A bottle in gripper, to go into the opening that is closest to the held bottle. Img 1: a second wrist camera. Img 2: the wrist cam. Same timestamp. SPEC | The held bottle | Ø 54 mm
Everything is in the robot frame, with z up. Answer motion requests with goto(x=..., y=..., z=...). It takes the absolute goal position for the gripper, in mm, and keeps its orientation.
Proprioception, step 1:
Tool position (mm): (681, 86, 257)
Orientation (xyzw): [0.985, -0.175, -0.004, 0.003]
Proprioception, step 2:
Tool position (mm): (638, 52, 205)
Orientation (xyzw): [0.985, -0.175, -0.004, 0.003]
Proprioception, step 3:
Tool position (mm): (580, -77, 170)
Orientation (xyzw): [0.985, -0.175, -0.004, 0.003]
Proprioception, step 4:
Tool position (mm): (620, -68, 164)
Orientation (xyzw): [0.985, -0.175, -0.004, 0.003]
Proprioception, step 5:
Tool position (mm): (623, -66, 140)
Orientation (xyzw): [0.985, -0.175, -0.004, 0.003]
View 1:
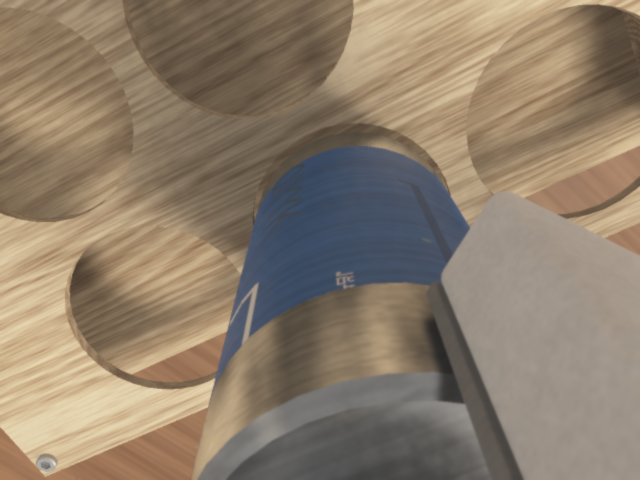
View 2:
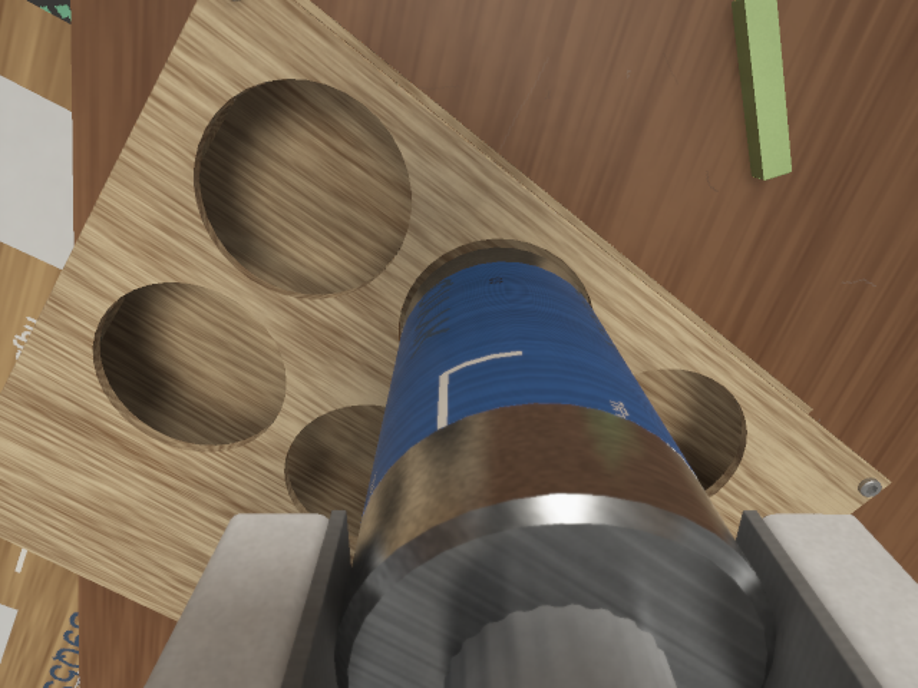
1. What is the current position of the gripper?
(623, -66, 140)
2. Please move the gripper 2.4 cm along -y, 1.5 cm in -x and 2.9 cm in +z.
goto(x=608, y=-90, z=169)
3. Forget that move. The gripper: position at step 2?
(638, 52, 205)
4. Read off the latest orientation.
[0.985, -0.175, -0.004, 0.003]
